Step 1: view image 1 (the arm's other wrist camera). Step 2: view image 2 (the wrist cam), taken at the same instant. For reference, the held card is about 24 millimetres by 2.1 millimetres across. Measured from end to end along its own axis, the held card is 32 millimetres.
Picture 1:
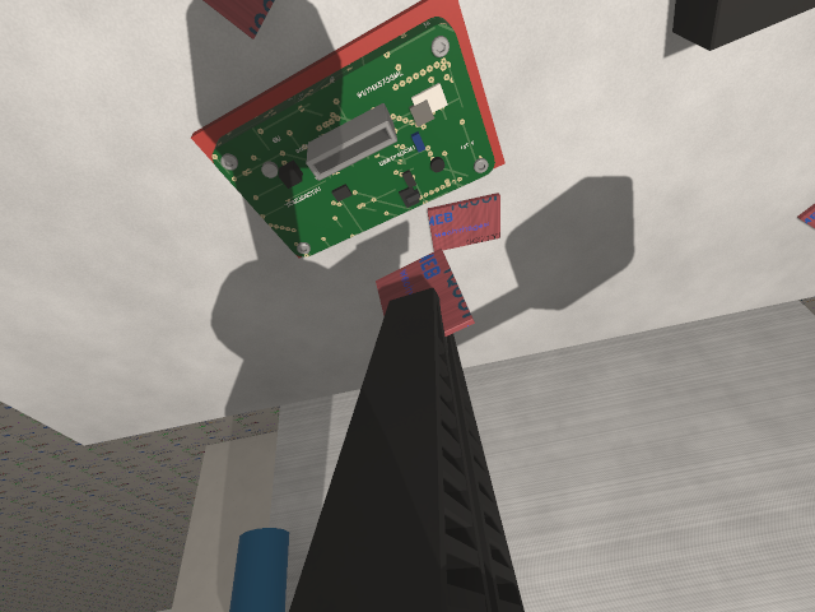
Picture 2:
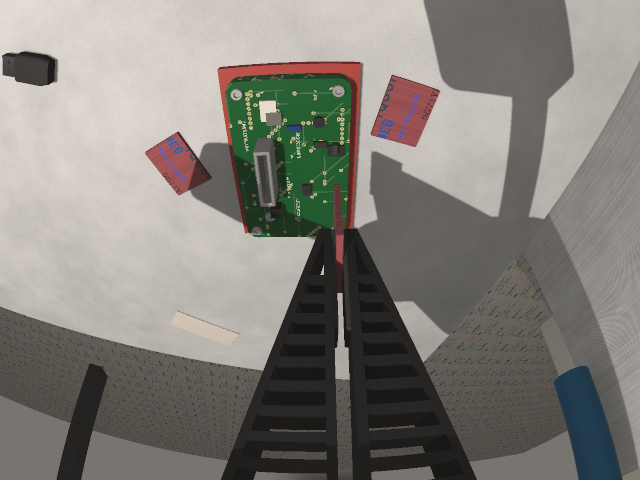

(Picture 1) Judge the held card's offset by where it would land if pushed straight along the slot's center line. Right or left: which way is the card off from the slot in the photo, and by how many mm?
Right, 13 mm

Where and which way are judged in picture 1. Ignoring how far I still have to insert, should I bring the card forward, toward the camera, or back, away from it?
I should bring it forward.

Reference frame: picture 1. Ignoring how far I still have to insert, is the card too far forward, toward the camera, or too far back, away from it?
It's too far back.

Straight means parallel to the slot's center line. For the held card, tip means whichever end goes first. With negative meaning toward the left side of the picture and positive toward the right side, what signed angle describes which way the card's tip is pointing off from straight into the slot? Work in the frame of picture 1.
-5°

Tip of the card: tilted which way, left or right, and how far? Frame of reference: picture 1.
5° to the left
